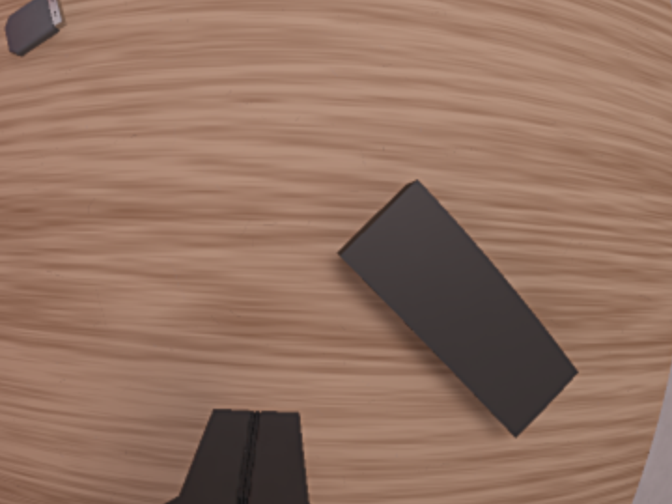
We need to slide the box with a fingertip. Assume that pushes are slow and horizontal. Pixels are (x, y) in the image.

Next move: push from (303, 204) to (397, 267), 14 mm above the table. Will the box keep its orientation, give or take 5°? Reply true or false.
true

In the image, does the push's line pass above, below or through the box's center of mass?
Through it
